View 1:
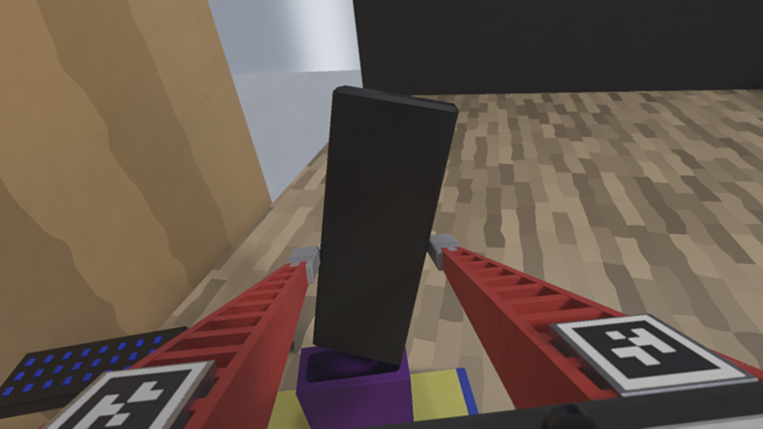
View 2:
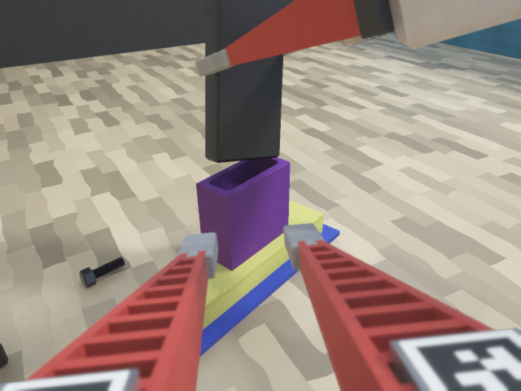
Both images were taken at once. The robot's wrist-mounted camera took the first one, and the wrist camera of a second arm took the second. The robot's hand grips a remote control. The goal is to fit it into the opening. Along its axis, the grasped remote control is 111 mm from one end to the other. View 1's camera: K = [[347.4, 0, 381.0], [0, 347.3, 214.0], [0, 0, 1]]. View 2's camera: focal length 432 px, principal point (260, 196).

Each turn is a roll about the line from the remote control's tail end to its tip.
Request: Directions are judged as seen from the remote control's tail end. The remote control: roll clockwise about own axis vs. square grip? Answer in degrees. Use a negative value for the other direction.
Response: 14
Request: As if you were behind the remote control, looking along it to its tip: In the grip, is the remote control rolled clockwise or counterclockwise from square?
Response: Clockwise
